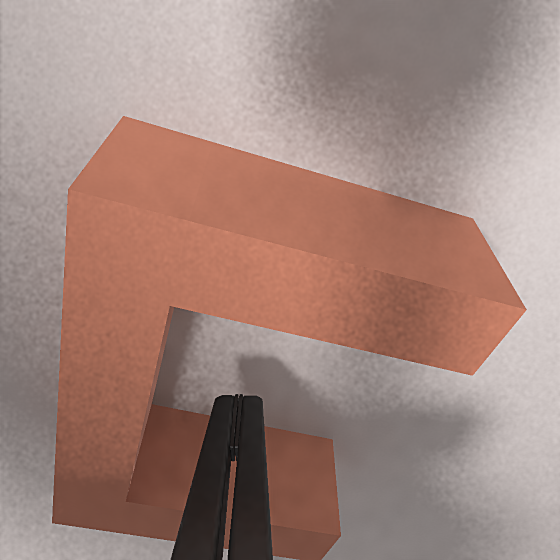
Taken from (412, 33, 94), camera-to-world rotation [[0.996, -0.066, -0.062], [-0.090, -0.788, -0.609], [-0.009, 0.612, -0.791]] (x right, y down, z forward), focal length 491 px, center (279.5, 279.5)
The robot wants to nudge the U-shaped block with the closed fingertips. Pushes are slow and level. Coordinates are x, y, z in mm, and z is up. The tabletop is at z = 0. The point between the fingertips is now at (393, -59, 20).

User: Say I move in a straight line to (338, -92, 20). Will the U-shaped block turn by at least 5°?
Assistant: Yes.
